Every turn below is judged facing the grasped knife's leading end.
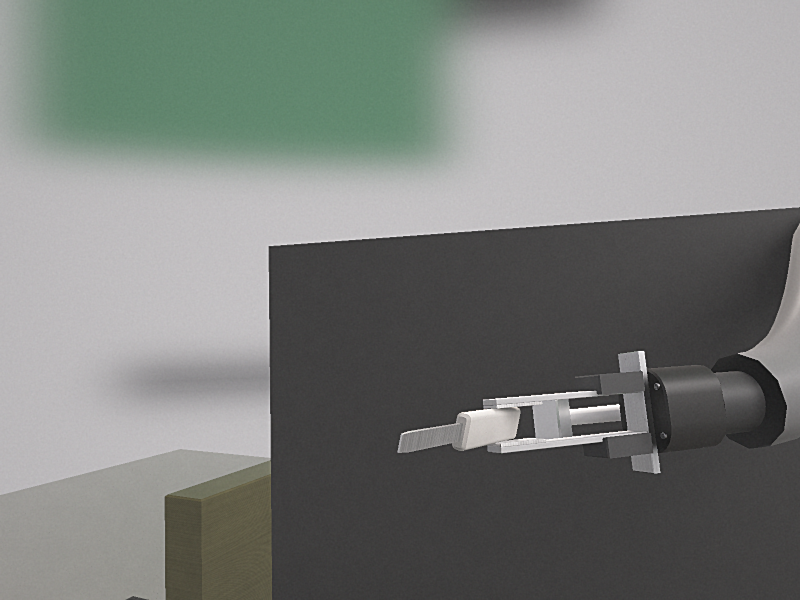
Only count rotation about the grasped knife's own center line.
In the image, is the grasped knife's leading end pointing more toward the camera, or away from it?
Toward
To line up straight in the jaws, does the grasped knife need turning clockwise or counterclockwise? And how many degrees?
Counterclockwise, 18 degrees
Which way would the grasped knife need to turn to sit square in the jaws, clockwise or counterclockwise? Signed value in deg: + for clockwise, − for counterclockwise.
-18
